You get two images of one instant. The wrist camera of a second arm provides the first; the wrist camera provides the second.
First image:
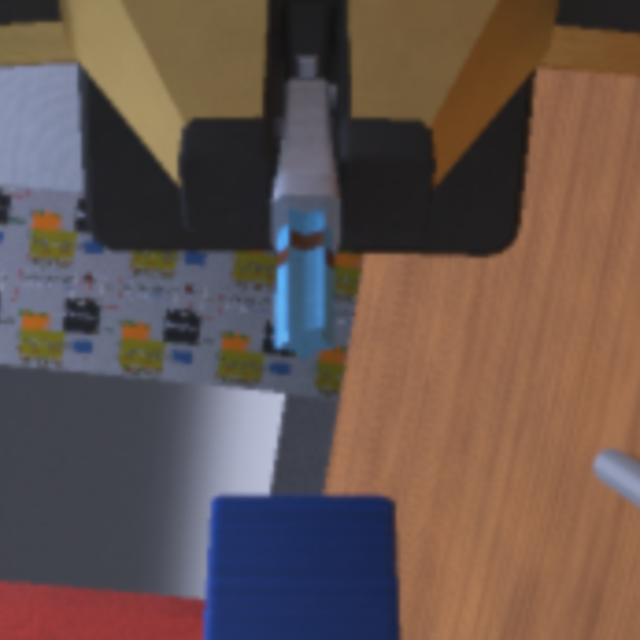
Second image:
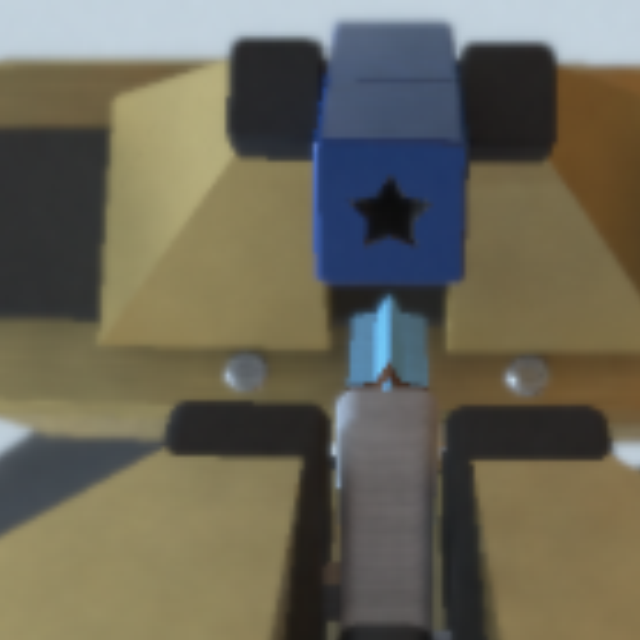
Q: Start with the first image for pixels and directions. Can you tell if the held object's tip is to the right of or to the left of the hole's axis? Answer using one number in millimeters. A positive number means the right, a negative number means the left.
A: 0.0

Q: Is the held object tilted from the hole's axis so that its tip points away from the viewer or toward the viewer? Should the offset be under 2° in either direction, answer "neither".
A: neither

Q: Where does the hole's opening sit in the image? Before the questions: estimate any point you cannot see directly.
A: (302, 541)

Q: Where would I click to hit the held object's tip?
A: (304, 342)

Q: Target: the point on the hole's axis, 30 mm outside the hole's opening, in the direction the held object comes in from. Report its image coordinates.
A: (305, 233)

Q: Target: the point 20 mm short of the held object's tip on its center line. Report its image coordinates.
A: (306, 175)

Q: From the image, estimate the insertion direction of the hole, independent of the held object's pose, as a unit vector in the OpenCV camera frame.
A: [-0.01, 0.87, -0.49]

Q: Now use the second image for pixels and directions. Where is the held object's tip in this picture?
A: (388, 326)

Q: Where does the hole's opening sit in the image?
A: (390, 214)

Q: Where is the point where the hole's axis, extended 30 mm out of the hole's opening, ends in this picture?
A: (387, 431)

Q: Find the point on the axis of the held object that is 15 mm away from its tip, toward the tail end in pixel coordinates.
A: (387, 458)

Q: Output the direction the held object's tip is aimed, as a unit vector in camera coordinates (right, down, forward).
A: [-0.02, -0.41, 0.91]

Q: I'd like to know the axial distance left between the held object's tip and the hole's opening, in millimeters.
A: 17.7

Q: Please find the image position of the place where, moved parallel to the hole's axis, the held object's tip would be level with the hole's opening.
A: (390, 214)

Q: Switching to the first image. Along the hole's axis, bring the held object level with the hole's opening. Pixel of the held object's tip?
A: (302, 541)
